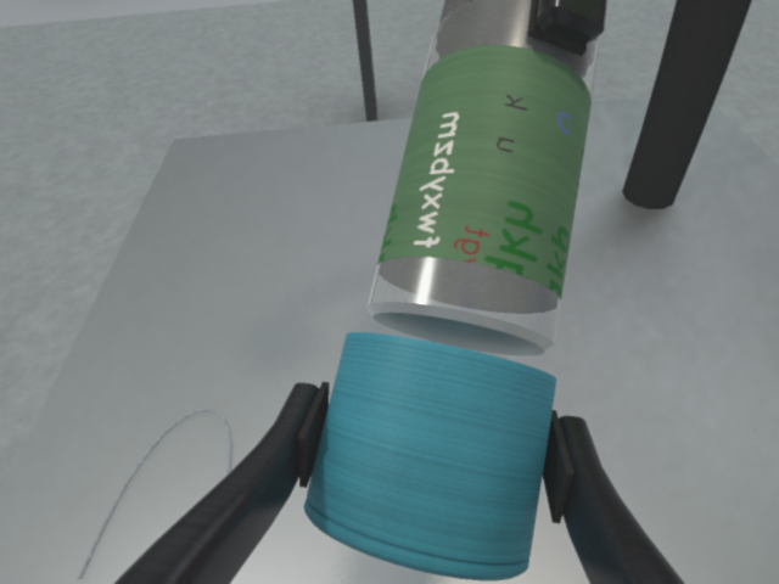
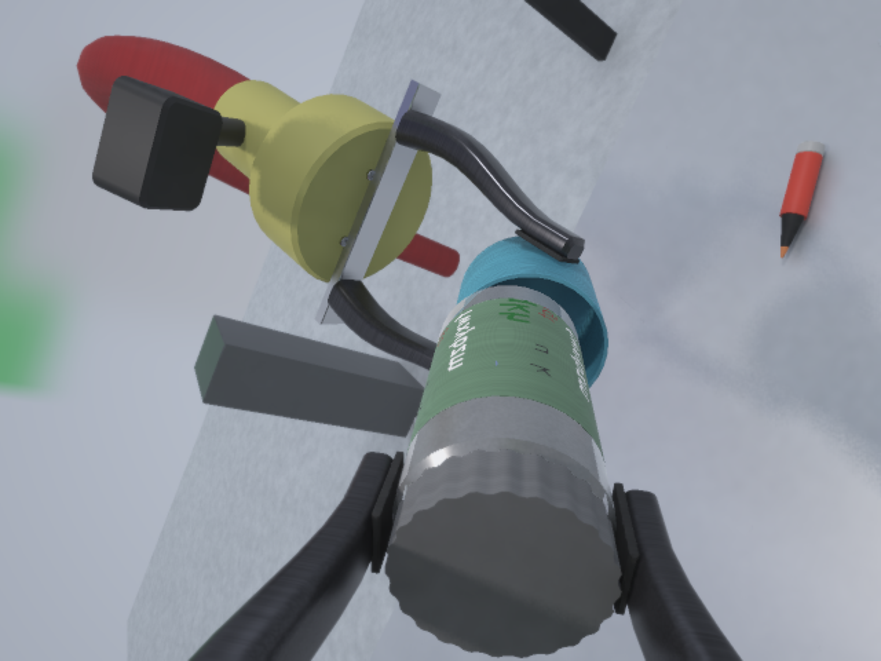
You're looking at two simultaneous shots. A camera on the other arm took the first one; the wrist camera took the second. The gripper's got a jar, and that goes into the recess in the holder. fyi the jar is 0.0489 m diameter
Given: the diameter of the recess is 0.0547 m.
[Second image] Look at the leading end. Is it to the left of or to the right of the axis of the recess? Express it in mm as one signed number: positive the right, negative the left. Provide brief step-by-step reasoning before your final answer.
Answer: Leading end at [507, 347], recess at [527, 347]
Gap along the axis ≈ 5.5 mm
Pushed straight in, it lands at [507, 340]
Its miss has a component of 19.2 px to the left
Scale that way ≈ 2.78 px/mm
Offset = 19.2 / 2.78 = 6.9 mm
Answer: -6.9
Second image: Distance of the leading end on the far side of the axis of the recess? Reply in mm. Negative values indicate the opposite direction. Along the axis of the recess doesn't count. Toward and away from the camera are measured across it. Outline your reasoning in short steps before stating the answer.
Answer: The second image: leading end at [507, 347], recess at [527, 347]
The first image: leading end at [456, 335], recess at [448, 358]
Let g be the gap along the axis, d the offset away from the second image's camera, and s the offset to the right in the second image
s ≈ -6.9 mm
In the second image it looks -0.2 mm out along the axis: 0.47 g + 0.88 d + 0.03 s = -0.2
In the first image it looks 6.2 mm out along the axis: 1.0 g - 0.05 d - 0.09 s = 6.2
Solving: g = 5.4 mm, d = -2.9 mm
Answer: -2.9
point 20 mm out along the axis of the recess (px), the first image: [462, 289]
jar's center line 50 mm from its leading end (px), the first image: [490, 164]
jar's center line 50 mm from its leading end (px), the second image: [504, 433]
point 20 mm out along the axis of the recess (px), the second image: [528, 375]
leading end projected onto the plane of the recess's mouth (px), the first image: [452, 356]
